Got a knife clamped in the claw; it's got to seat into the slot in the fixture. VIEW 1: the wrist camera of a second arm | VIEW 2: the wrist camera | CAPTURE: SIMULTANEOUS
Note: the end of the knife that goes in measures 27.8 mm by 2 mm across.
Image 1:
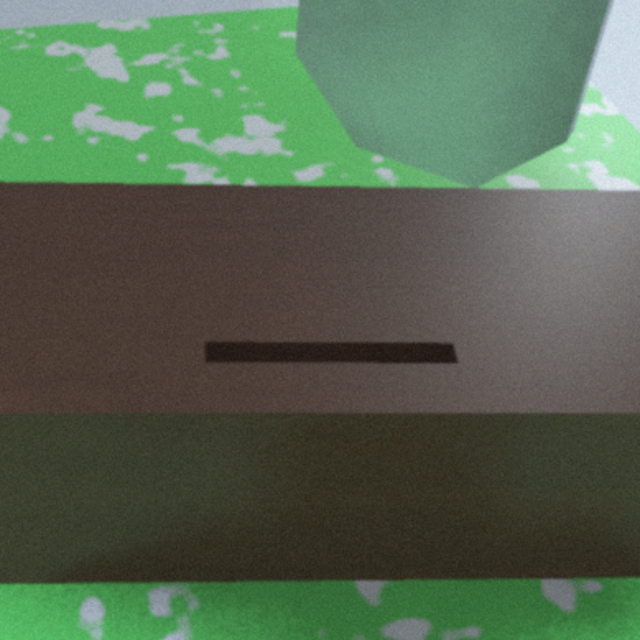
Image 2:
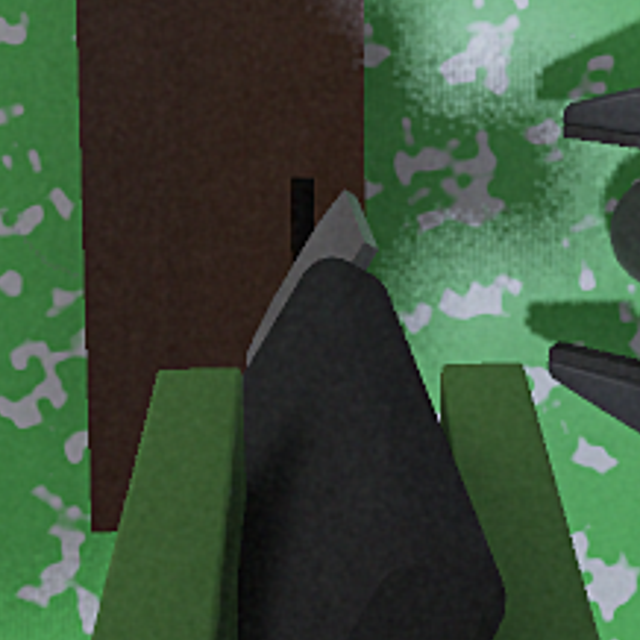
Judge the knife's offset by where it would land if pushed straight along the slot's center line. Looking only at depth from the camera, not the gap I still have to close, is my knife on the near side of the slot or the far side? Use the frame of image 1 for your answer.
It's on the far side.
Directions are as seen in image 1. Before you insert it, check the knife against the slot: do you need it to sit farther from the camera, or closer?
Closer
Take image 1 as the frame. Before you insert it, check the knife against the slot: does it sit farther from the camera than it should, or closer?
Farther
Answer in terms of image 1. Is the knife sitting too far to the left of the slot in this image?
No
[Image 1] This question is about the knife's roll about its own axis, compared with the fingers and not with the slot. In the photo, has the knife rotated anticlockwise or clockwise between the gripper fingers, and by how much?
It has rotated 31.4° clockwise between the fingers.
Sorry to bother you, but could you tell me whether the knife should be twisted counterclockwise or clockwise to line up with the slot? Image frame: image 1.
Counterclockwise
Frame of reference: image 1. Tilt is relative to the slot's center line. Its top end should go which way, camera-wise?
Away from the camera.
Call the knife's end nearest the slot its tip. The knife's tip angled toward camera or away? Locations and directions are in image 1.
away
